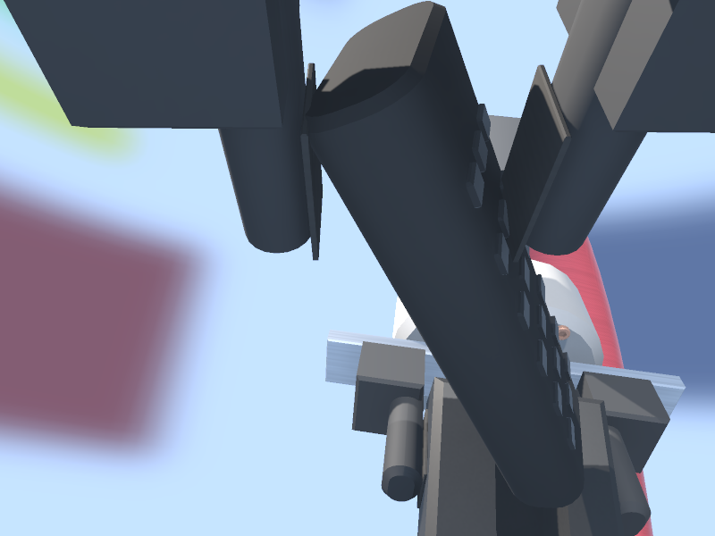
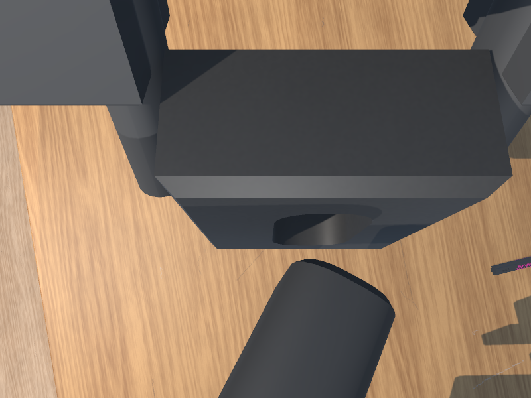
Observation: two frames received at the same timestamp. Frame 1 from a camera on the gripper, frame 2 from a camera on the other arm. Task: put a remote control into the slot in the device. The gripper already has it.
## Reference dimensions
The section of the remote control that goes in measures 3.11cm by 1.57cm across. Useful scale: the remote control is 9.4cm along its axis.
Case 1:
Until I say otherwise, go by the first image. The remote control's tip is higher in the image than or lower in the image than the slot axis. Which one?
Higher
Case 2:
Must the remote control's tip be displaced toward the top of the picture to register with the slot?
No
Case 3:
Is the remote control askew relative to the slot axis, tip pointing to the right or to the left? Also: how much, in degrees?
Right, 26.3 degrees
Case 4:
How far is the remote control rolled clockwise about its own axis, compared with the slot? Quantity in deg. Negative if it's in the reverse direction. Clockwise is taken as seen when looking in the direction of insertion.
3.4
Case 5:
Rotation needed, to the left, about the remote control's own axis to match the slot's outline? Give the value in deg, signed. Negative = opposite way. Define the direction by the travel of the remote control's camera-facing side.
-3.4
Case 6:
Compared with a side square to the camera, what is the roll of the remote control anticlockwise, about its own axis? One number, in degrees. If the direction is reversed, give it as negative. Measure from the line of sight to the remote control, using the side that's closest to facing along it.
-20.6
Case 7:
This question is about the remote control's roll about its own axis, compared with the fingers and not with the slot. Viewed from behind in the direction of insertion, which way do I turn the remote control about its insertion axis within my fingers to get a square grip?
Anticlockwise
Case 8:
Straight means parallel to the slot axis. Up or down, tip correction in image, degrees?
Up 13.1°
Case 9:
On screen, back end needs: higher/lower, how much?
Lower, 13.1°
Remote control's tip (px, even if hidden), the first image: x=545, y=441
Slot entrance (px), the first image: x=531, y=492
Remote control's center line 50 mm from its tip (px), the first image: x=480, y=294
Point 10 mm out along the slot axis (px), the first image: x=543, y=481
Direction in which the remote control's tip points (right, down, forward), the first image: [0.44, 0.70, 0.56]
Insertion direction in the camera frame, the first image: [-0.01, 0.60, 0.80]
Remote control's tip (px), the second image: x=327, y=293
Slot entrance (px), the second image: x=315, y=233
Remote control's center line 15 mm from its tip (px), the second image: x=287, y=383
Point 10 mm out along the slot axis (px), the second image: x=317, y=285
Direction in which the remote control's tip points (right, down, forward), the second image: [0.47, -0.79, 0.39]
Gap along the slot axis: 11.7 mm
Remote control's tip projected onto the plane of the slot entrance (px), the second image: x=324, y=224
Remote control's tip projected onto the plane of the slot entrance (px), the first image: x=530, y=456
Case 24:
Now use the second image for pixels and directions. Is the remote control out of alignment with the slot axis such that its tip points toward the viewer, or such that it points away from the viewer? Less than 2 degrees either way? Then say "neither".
Away
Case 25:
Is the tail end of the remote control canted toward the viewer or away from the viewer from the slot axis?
Toward
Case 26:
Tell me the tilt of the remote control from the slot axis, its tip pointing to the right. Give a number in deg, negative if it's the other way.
26.3
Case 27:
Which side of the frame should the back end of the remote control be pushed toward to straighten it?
Right
